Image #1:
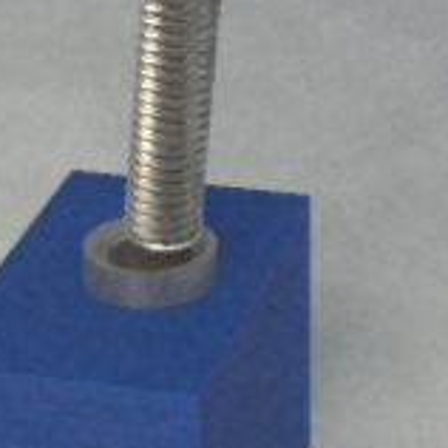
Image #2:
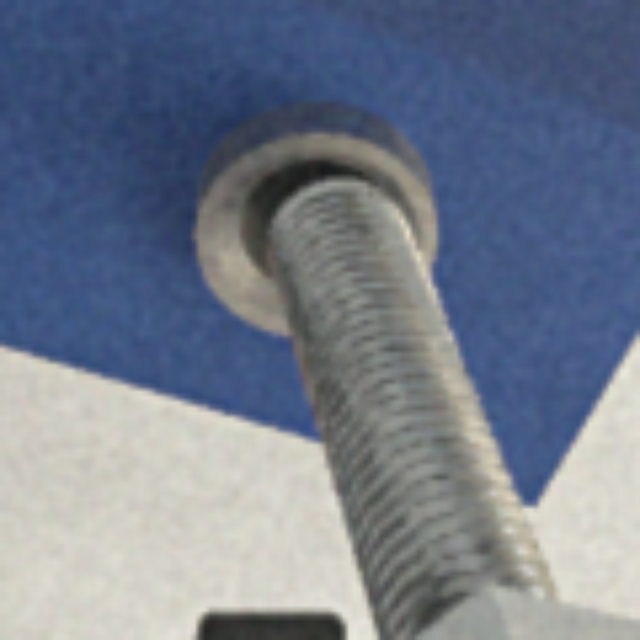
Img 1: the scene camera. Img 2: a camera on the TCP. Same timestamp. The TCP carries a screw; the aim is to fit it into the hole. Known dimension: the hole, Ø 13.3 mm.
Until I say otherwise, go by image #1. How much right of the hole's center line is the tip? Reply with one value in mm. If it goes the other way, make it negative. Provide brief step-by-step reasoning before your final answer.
Tip at (162, 232), hole at (150, 244)
Gap along the axis ≈ 2.7 mm
Pushed straight in, it lands at (162, 247)
Its miss has a component of 12.3 px right
Scale that way ≈ 6.56 px/mm
Offset = 12.3 / 6.56 = 1.9 mm
Final answer: +1.9
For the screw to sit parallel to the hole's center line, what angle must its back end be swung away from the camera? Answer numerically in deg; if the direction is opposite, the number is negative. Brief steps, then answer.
If it were straight, the screw would be seen about 63° from end-on
It's seen about 57° from end-on
Its back end leans 63 - 57 = 6° toward the camera, so its tip points away from the camera
Final answer: +6
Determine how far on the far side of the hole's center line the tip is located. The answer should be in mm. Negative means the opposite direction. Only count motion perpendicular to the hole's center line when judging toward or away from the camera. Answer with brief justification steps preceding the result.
Image #1: tip at (162, 232), hole at (150, 244)
Image #2: tip at (336, 238), hole at (317, 239)
Let g be the gap along the axis, d the offset away from image #1's camera, and s the offset to the right in image #1
s ≈ 1.9 mm
In image #1 it looks 1.8 mm out along the axis: 0.89 g + 0.46 d = 1.8
In image #2 it looks 1.6 mm across the axis (right is positive): -0.99 d + 0.13 s = 1.6
Solving: g = 2.7 mm, d = -1.4 mm
Final answer: -1.4
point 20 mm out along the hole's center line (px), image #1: (146, 125)
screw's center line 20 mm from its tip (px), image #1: (171, 119)
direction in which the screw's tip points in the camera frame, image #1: [-0.11, 0.84, 0.53]
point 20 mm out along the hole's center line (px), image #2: (326, 377)
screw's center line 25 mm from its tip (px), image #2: (389, 392)
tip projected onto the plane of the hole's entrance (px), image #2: (334, 221)
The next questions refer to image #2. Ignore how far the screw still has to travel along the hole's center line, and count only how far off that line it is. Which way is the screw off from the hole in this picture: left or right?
right
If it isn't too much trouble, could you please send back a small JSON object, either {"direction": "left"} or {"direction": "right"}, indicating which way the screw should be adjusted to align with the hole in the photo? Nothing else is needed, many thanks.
{"direction": "left"}
